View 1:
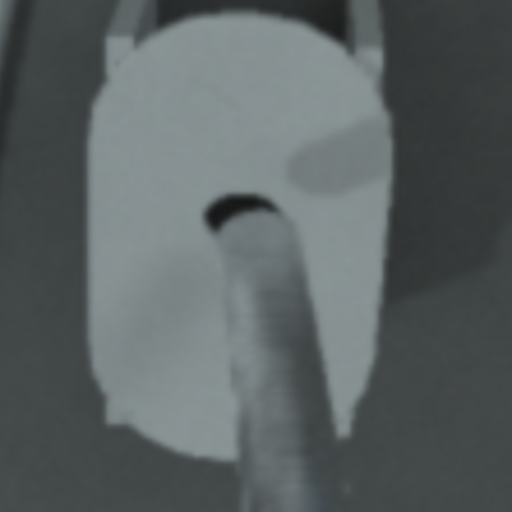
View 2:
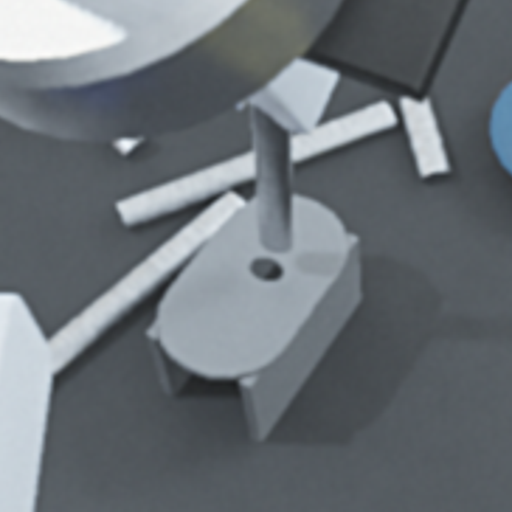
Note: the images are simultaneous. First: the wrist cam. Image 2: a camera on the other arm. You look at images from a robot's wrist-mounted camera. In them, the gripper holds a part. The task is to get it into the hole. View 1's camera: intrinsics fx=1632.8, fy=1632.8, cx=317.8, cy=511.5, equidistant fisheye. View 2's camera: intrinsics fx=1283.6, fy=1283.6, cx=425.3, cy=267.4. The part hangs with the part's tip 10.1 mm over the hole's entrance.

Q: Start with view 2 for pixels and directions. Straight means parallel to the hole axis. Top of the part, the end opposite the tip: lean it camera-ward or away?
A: Away

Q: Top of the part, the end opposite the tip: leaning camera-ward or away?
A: Camera-ward

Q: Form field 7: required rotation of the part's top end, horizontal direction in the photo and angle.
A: Left, 3°

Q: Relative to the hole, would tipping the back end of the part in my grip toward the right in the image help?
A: No

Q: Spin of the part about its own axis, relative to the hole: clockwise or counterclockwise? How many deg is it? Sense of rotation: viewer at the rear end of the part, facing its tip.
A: Counterclockwise, 4°

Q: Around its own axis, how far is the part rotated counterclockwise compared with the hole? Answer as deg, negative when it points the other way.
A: 4

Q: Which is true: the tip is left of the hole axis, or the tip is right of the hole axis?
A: Right

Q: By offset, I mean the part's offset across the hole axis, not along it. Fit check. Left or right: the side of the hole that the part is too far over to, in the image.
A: Right
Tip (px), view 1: [259, 238]
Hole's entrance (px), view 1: [243, 220]
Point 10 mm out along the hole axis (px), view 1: [240, 260]
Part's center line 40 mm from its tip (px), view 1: [289, 455]
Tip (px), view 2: [275, 241]
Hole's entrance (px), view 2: [266, 269]
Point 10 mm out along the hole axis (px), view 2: [262, 246]
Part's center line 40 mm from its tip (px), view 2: [272, 145]
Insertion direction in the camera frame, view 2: [-0.01, 0.57, 0.82]
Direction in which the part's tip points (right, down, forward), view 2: [-0.08, 0.50, 0.86]
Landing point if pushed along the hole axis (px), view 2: [279, 264]
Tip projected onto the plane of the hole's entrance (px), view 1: [262, 199]
